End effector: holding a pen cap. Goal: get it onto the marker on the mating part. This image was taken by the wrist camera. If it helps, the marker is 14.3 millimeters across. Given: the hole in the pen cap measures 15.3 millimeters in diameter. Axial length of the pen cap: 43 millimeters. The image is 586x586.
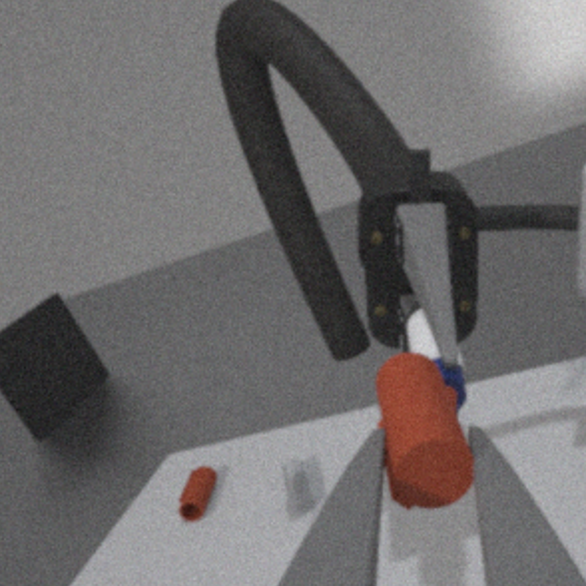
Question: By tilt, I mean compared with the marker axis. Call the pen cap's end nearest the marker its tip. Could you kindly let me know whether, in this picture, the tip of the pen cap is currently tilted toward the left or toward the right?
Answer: The tip is tilted toward the left.

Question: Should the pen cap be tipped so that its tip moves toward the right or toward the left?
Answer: Its tip should move toward the right.

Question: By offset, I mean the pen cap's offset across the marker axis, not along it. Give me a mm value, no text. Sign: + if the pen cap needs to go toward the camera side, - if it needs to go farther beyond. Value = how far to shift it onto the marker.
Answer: -13.2

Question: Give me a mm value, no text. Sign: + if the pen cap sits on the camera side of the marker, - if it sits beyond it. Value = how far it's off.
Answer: 13.2

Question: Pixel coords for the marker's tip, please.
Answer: (448, 410)

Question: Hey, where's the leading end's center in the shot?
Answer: (408, 381)

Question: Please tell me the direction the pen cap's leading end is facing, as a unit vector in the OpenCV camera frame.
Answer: [-0.15, -0.39, 0.91]

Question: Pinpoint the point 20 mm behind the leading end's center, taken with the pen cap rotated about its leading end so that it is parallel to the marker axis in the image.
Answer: (413, 420)

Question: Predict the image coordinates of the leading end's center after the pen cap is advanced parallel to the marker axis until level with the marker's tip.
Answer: (407, 376)

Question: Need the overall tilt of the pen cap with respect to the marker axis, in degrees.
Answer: 4
